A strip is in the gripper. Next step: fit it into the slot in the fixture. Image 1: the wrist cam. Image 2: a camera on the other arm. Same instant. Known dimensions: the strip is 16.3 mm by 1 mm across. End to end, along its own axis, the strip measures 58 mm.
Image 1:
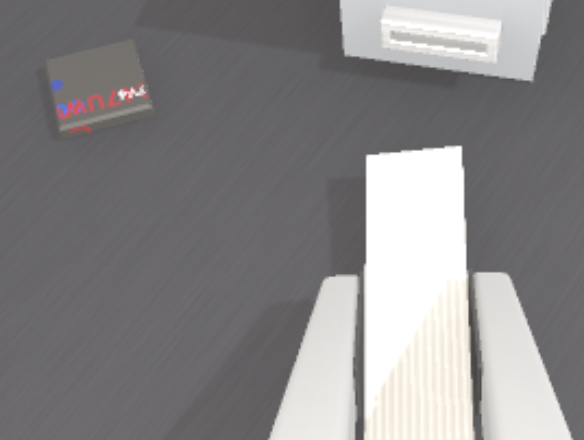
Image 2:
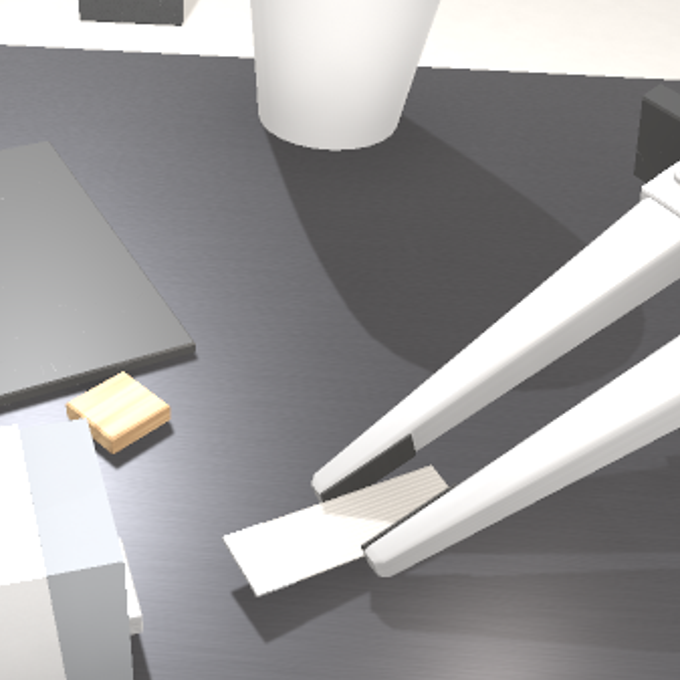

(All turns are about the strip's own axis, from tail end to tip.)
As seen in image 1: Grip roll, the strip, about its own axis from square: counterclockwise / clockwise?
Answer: Counterclockwise
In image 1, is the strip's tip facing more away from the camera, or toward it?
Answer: Away
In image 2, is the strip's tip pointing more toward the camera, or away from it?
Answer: Toward
